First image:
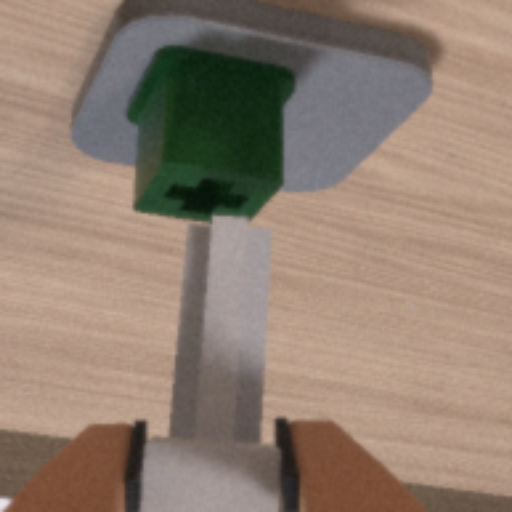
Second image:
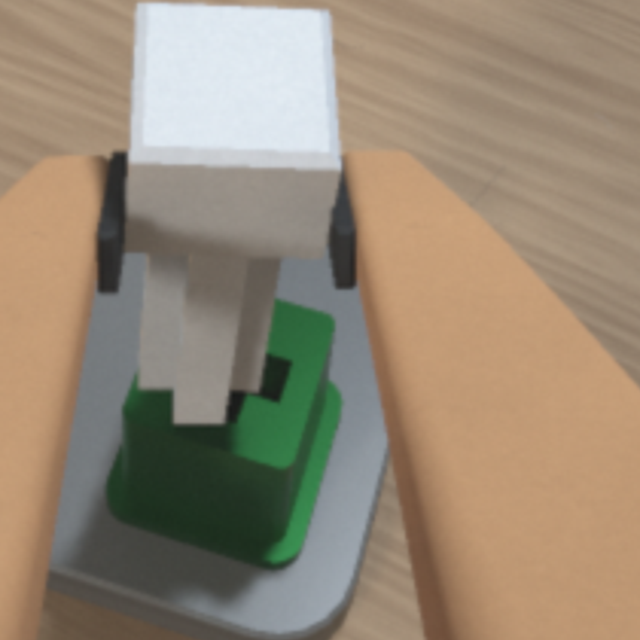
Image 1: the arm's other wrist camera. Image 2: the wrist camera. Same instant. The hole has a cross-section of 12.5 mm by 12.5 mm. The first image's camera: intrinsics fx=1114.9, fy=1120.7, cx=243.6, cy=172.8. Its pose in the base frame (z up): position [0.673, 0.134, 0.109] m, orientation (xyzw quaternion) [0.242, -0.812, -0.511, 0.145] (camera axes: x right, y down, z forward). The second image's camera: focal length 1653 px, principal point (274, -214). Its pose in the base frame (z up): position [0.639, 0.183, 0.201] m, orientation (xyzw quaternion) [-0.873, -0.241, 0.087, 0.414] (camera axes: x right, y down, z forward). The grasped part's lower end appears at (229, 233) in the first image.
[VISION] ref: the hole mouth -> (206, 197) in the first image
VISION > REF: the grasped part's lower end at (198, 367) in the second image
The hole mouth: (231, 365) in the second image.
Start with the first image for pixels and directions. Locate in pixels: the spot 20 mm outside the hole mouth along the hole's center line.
(202, 322)
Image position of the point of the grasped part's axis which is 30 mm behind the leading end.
(214, 438)
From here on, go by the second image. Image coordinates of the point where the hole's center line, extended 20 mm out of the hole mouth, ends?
(237, 257)
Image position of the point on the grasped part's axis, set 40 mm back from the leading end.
(229, 124)
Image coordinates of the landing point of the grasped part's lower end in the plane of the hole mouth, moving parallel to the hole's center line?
(197, 408)
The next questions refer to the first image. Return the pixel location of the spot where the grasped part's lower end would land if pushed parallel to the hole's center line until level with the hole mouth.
(230, 183)
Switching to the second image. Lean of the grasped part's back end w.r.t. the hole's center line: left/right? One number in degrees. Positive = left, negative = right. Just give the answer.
-2.8
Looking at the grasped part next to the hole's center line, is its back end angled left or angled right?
Right
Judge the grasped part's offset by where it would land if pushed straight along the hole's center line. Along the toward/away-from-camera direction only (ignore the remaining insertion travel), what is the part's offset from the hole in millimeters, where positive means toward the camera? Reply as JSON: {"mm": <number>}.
{"mm": 5.1}
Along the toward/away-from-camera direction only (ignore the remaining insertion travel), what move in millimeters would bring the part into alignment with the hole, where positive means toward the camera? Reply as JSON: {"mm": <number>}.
{"mm": -5.1}
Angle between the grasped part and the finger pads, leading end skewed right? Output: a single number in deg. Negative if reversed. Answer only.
-4.8
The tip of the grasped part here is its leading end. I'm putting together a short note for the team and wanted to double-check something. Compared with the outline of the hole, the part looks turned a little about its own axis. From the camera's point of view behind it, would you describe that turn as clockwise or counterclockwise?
Counterclockwise
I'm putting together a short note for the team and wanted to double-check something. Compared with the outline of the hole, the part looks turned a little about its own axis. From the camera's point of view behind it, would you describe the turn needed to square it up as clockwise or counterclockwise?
Clockwise
